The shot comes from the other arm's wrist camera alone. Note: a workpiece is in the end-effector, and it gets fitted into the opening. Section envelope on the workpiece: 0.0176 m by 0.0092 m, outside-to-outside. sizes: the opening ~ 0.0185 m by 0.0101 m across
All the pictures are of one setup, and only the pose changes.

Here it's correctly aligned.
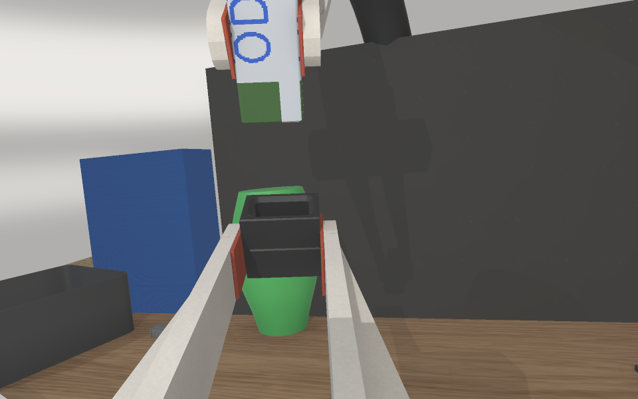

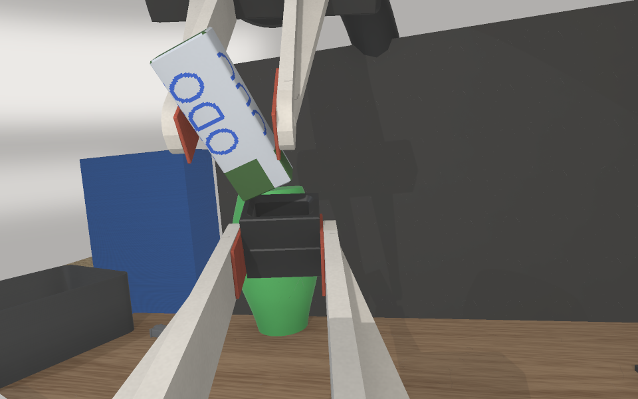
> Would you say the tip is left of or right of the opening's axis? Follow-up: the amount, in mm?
left, 3 mm
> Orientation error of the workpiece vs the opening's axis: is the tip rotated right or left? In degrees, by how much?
right, 24.0 degrees
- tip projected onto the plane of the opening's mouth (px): (270, 206)

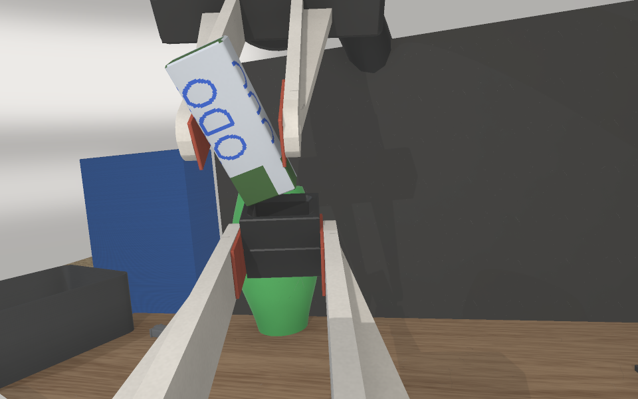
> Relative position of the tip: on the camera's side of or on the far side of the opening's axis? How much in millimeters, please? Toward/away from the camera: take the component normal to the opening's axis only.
far side, 1 mm
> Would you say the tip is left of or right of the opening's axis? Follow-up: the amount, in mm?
left, 2 mm
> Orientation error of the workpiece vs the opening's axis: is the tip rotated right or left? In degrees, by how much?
right, 20.7 degrees
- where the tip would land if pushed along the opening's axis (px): (273, 204)

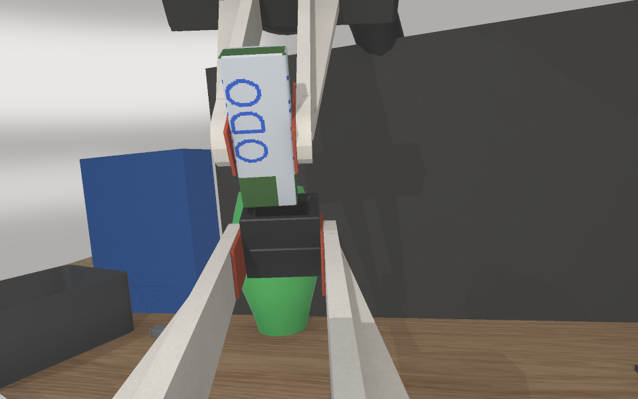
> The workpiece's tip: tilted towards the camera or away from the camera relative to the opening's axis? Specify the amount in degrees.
away, 5.5 degrees
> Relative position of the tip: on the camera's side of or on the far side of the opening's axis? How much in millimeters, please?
far side, 1 mm
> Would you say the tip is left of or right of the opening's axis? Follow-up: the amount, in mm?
left, 3 mm
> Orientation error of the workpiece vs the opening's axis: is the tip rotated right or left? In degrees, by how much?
right, 1.1 degrees
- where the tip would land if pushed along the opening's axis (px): (271, 204)

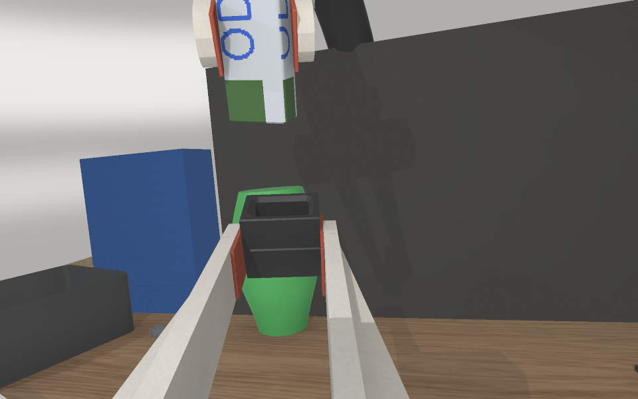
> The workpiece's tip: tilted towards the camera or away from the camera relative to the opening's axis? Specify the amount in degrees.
towards, 5.4 degrees
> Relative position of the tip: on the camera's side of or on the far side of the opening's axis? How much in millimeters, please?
camera's side, 3 mm
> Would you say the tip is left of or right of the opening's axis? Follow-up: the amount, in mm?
left, 3 mm
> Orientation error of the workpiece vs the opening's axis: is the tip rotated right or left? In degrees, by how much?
left, 0.4 degrees
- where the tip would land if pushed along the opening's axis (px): (272, 210)

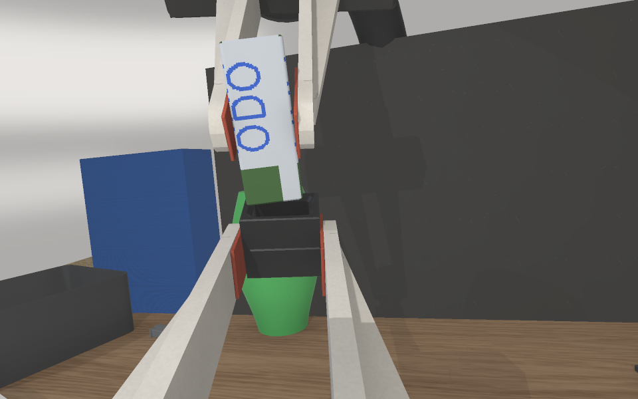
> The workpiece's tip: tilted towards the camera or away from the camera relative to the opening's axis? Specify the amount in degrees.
towards, 11.3 degrees
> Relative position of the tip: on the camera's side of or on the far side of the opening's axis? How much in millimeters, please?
camera's side, 2 mm
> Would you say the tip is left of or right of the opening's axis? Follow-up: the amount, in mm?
left, 2 mm
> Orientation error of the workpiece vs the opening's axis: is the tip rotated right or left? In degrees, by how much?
right, 3.2 degrees
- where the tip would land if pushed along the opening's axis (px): (276, 209)

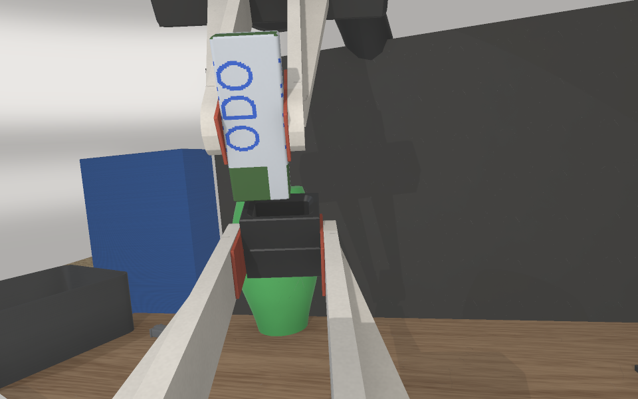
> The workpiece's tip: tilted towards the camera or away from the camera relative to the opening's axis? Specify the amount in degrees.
towards, 0.9 degrees
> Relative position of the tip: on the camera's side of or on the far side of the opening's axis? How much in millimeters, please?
camera's side, 1 mm
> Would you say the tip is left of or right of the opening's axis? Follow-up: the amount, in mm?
left, 5 mm
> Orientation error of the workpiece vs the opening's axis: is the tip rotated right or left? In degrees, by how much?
right, 0.2 degrees
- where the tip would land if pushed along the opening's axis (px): (264, 209)

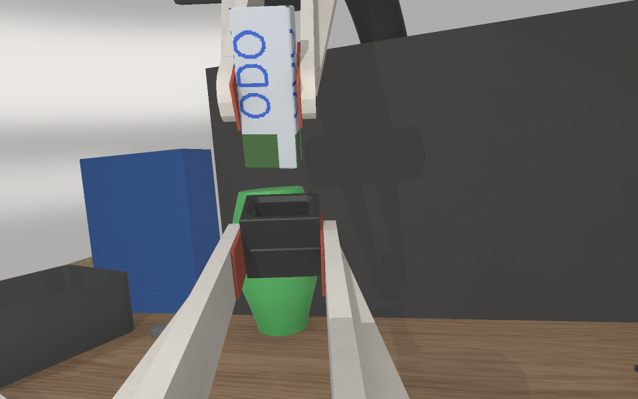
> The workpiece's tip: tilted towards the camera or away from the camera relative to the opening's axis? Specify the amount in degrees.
towards, 3.8 degrees
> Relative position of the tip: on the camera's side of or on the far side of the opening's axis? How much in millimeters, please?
far side, 9 mm
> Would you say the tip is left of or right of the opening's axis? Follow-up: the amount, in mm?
left, 1 mm
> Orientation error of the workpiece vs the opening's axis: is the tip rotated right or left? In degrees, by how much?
left, 0.5 degrees
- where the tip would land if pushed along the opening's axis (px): (276, 193)
